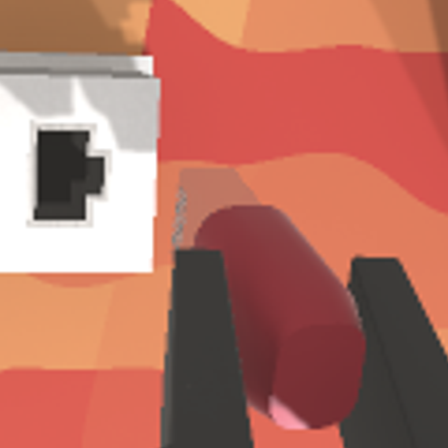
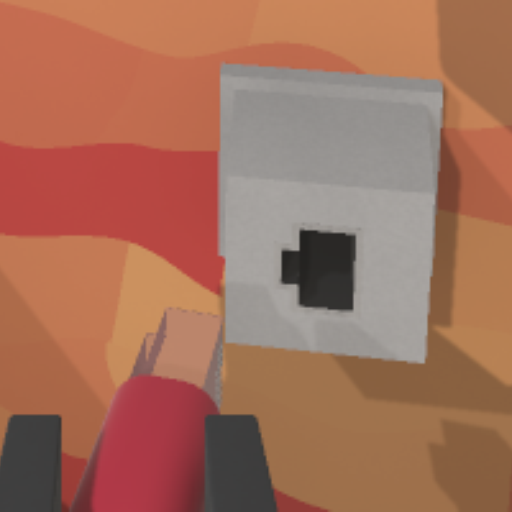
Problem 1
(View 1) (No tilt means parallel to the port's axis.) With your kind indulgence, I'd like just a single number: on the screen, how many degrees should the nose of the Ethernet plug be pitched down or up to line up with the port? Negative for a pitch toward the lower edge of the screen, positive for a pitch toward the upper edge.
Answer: -15°

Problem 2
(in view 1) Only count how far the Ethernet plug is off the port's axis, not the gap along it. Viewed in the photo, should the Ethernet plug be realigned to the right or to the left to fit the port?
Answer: Left

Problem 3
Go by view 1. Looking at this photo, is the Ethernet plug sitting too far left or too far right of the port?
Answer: It's sitting too far right.

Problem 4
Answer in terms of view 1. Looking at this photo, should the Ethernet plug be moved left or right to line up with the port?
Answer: It should be moved left.

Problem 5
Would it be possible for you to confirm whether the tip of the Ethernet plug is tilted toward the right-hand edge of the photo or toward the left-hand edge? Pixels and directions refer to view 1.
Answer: It is tilted toward the left-hand edge.

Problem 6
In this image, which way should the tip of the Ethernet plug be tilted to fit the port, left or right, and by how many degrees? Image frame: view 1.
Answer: Right, 5 degrees

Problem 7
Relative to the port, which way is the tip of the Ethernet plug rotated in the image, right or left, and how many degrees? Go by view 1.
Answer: Left, 5 degrees

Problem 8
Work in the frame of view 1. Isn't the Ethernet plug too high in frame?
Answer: No

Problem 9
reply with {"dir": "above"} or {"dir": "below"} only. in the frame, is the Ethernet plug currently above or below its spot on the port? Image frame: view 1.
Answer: {"dir": "below"}

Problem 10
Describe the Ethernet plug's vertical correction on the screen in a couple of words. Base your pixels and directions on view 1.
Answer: Move it up
